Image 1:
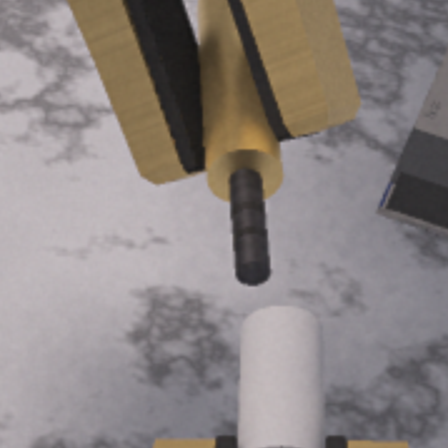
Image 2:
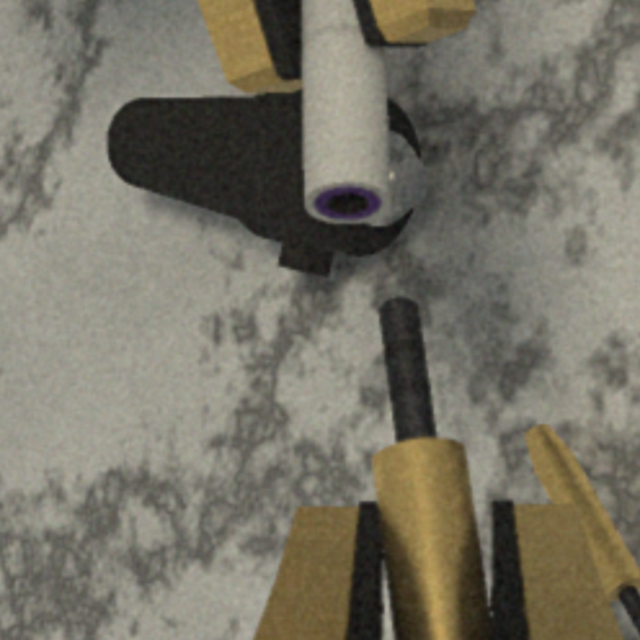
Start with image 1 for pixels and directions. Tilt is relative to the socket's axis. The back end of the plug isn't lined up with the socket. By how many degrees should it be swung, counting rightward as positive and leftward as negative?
+5°
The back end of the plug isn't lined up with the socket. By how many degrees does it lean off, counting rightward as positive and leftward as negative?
-5°
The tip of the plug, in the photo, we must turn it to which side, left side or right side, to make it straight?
left
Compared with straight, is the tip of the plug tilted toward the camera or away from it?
The tip is tilted 3° toward the camera.
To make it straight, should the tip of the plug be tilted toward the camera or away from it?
The tip should be tilted 3° away from the camera.
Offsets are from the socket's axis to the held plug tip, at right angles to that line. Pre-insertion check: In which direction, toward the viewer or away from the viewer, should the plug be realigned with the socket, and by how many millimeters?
Toward the viewer, 3 mm
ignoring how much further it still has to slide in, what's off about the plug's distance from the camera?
it's too far
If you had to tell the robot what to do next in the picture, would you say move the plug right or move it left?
I'd say move it right.
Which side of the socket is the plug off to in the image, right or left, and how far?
Left, 3 mm
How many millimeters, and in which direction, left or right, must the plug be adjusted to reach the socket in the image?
3 mm, right
